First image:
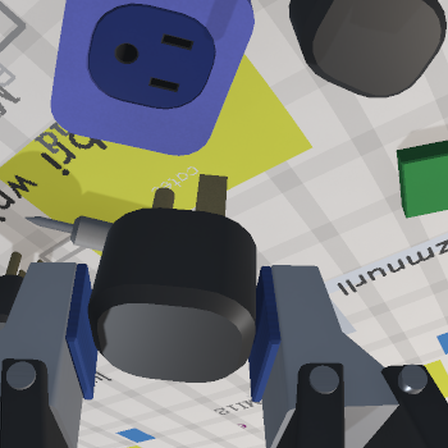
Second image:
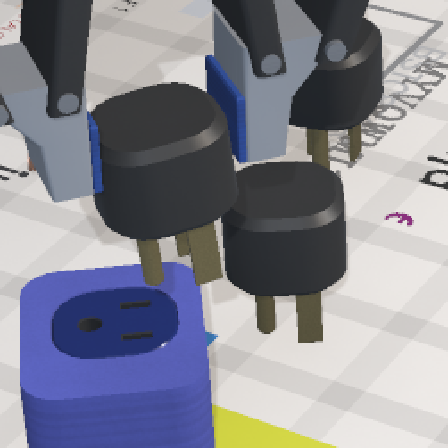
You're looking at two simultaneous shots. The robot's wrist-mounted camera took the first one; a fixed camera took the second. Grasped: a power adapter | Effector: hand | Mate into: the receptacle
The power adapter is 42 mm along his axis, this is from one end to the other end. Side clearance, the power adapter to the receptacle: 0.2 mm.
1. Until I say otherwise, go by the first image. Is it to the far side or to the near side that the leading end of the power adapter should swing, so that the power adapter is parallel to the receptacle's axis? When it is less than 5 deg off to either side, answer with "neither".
neither

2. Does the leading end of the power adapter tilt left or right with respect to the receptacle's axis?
right

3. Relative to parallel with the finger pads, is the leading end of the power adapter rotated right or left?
right

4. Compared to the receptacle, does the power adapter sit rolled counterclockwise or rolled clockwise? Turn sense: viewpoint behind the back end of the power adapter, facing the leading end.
counterclockwise

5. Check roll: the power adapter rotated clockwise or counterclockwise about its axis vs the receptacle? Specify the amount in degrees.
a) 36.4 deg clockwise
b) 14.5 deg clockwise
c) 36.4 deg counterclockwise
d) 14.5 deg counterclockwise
d

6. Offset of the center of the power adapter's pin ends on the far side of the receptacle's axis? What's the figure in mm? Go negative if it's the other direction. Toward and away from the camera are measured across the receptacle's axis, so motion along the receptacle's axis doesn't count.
+21.9

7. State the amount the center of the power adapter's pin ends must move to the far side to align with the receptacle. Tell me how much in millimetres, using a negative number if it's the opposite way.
-21.9
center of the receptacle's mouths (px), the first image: (150, 58)
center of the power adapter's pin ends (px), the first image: (190, 195)
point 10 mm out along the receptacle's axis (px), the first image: (146, 78)
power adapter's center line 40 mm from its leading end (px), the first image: (170, 338)
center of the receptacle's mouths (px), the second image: (114, 321)
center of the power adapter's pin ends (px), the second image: (179, 273)
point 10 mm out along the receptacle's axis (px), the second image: (111, 287)
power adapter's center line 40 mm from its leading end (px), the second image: (153, 123)
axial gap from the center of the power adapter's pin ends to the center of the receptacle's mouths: 25.3 mm
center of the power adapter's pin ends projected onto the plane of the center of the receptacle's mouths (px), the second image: (186, 363)
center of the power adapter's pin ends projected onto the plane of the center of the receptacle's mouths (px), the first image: (191, 133)
